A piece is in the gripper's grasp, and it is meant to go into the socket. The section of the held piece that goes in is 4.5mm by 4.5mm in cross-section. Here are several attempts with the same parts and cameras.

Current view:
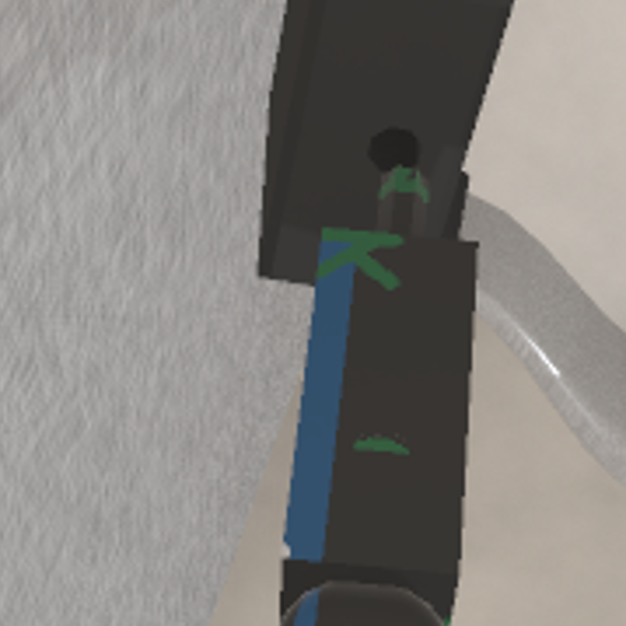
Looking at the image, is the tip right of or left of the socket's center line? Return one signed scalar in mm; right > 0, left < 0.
0.9
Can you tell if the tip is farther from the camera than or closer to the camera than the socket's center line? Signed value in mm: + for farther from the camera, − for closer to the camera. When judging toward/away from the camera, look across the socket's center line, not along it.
-3.5
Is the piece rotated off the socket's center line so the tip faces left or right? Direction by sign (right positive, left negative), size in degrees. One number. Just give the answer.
4
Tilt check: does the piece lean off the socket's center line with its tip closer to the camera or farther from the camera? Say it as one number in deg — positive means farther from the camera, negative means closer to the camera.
-4
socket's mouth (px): (394, 150)
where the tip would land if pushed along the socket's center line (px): (404, 120)
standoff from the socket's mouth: 9.9 mm

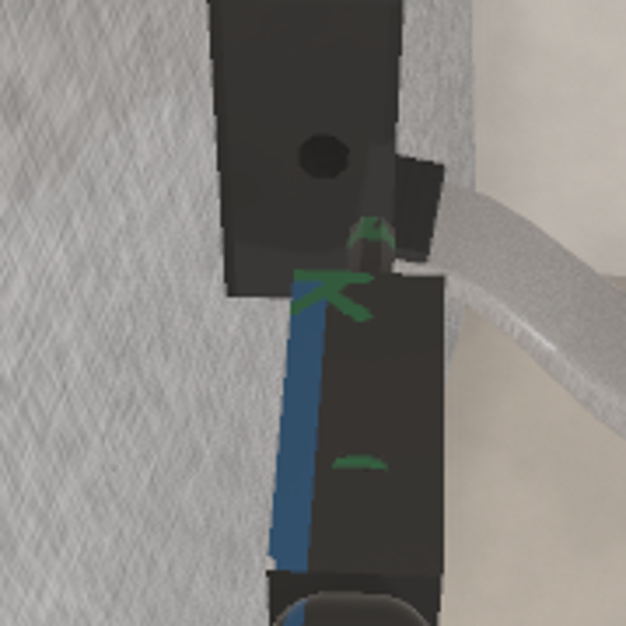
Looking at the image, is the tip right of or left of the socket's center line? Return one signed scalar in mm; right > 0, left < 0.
5.0
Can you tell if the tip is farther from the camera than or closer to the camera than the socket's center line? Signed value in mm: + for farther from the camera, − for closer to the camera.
0.3
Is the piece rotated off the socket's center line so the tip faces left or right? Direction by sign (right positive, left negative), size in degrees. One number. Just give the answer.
2
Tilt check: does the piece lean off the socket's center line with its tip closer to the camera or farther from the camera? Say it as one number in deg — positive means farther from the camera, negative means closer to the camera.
1
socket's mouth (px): (323, 157)
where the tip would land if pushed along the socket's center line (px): (372, 160)
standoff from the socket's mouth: 11.5 mm

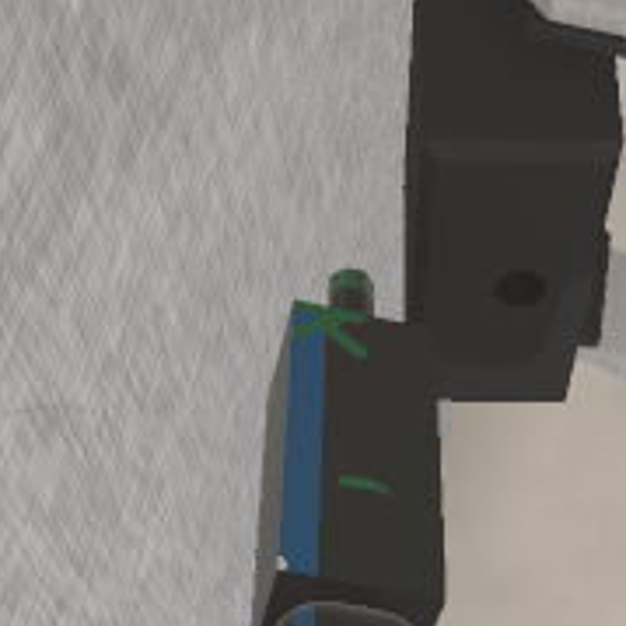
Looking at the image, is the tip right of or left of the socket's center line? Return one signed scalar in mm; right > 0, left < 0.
-17.2
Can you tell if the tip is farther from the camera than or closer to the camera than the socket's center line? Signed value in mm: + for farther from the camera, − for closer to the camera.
-2.0
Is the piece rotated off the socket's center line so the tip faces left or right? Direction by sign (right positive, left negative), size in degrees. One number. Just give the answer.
-1
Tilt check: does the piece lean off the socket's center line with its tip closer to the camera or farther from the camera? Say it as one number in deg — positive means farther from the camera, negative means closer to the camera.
13
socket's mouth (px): (520, 289)
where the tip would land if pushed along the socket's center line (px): (350, 281)
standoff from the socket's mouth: 0.7 mm

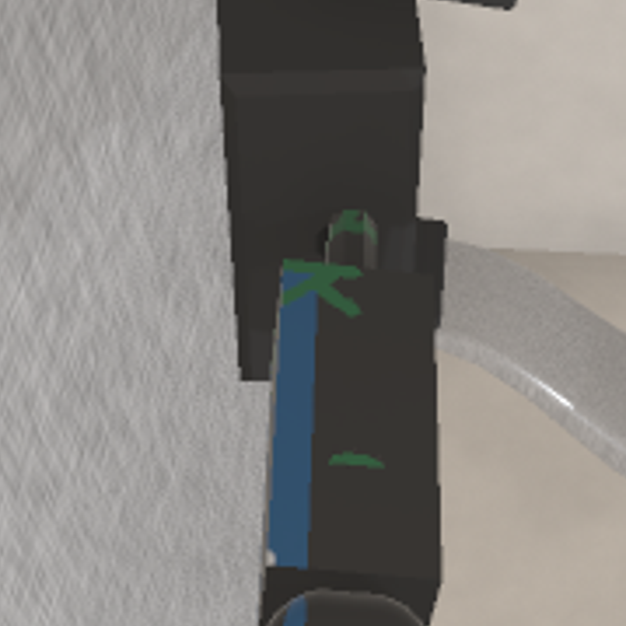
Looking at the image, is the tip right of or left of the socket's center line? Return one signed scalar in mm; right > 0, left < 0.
1.1
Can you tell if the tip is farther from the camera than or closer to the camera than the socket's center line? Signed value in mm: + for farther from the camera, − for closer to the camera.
-2.0
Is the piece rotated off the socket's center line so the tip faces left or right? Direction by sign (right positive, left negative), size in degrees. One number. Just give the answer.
4
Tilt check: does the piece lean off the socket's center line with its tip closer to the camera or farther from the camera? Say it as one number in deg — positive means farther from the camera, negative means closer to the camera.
1
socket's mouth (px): (342, 242)
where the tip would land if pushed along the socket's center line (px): (351, 225)
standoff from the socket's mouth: 0.3 mm

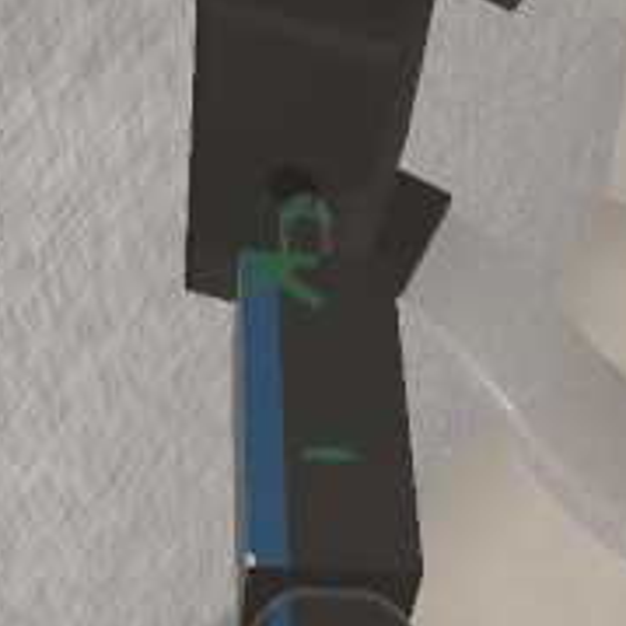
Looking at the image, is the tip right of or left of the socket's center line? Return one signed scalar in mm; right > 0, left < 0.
1.9
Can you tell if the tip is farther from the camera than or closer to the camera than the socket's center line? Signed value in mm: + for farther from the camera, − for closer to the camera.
-2.6
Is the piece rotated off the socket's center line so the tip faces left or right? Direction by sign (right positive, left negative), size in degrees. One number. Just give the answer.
-15
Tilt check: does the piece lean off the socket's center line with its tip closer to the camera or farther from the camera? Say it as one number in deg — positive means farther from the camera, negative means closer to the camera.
8
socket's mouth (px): (292, 187)
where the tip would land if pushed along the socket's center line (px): (318, 176)
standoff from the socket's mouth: 5.1 mm

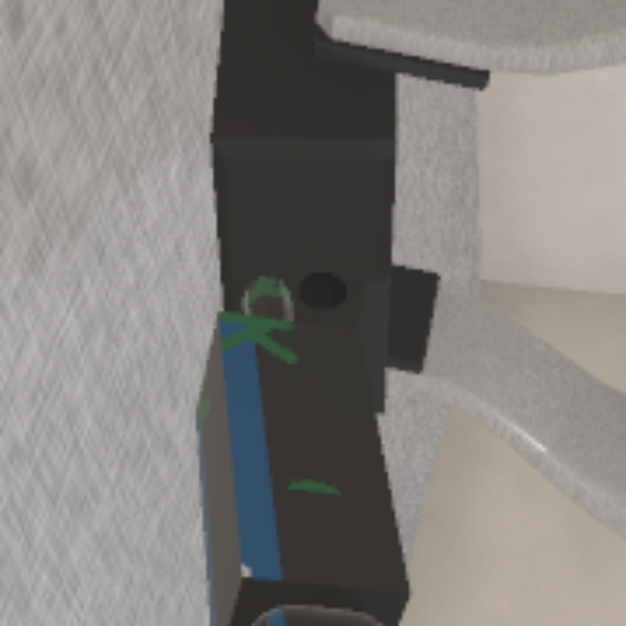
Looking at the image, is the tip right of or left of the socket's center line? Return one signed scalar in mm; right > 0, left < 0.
-5.8
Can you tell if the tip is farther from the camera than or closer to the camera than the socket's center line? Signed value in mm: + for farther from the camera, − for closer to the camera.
-6.6
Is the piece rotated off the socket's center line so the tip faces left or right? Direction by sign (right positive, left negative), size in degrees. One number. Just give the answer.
-7
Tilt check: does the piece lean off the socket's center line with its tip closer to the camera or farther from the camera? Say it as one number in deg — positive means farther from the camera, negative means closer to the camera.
7
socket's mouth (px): (322, 291)
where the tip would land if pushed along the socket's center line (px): (269, 239)
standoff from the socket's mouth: 8.5 mm

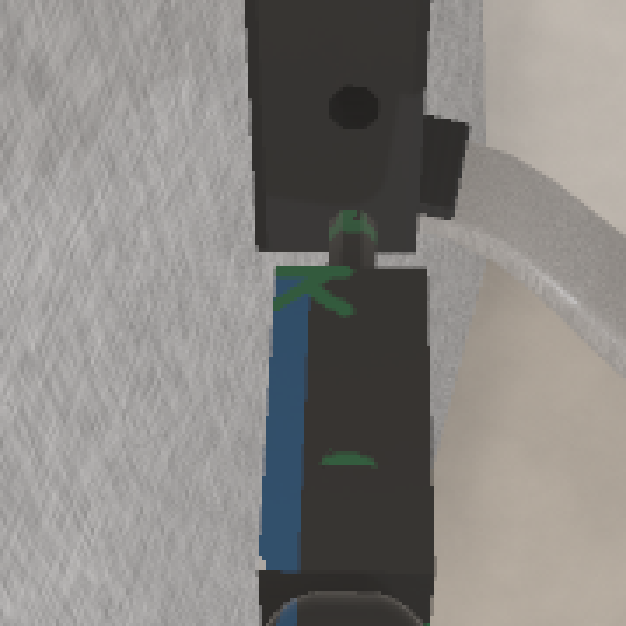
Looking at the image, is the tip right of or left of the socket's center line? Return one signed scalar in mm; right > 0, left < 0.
0.0
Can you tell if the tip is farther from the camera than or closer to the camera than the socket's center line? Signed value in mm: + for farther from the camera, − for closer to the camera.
0.0
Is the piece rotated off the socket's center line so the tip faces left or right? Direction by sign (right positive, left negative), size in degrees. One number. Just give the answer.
0
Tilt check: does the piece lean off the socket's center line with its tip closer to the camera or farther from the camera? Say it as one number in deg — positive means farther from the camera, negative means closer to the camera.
0
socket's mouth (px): (354, 108)
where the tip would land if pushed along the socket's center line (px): (354, 108)
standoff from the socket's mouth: 18.9 mm

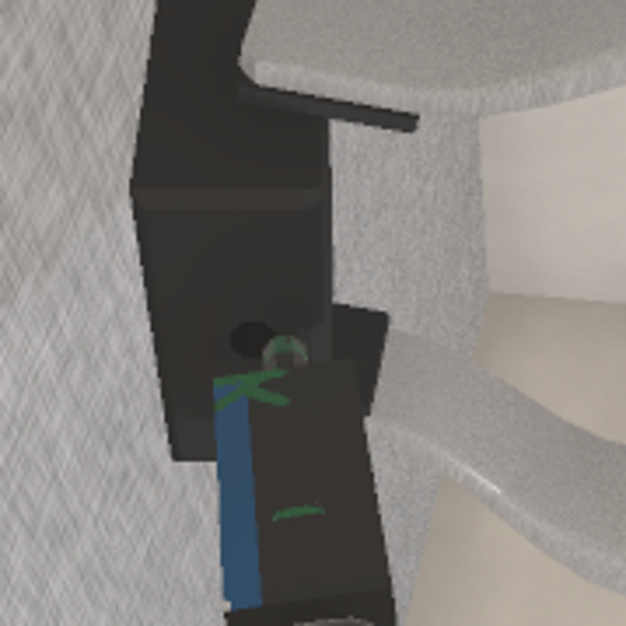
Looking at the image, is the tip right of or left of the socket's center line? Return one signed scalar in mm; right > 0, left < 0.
3.3
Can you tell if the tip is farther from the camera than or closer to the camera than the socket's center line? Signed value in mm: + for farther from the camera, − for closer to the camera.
-0.5
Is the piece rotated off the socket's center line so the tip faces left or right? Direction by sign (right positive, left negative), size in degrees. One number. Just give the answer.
-5
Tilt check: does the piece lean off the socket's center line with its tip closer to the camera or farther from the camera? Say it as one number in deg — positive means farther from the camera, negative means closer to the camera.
13
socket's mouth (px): (254, 340)
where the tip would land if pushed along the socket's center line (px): (285, 339)
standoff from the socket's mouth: 2.1 mm
